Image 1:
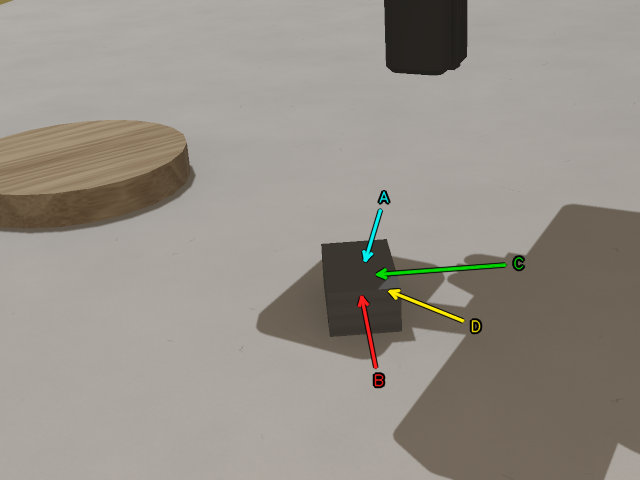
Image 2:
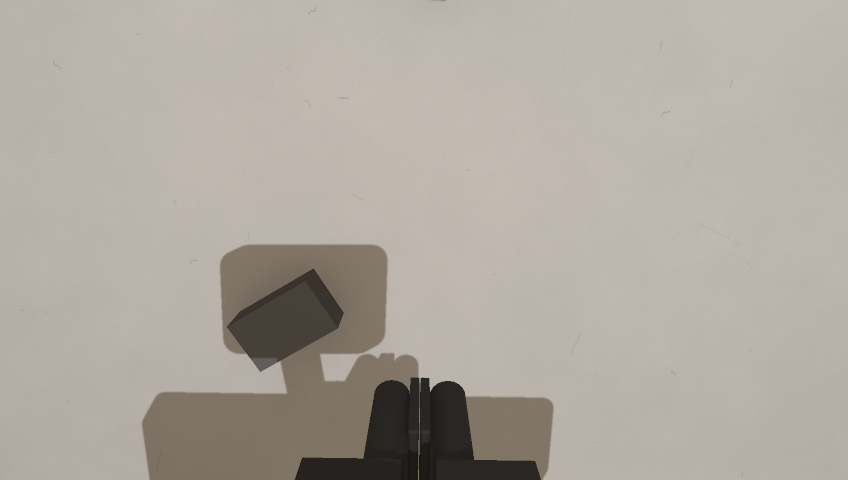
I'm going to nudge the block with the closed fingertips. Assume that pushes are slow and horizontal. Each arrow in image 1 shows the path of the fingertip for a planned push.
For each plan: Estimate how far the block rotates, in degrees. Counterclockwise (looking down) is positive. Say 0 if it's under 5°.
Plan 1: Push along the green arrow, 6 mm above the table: 34
